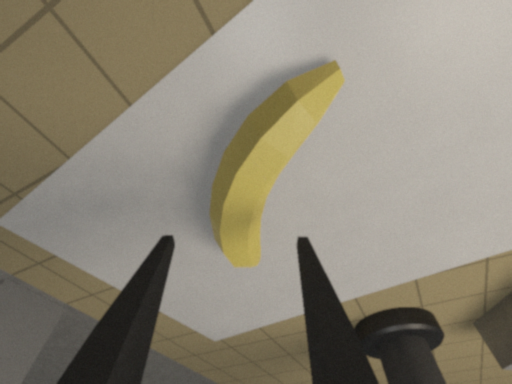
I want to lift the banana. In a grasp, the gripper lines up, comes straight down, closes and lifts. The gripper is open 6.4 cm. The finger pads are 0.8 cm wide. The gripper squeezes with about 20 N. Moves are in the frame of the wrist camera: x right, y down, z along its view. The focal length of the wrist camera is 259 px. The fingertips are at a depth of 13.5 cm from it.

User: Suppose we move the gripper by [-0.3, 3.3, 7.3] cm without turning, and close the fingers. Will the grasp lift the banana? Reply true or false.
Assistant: false

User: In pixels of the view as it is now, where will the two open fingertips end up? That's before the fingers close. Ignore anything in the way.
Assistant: [199, 264] and [279, 264]

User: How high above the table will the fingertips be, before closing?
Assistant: 1.2 cm

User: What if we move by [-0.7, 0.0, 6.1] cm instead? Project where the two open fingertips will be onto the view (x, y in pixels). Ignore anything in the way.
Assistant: [190, 224] and [275, 225]

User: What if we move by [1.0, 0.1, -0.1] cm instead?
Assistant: [193, 242] and [317, 243]
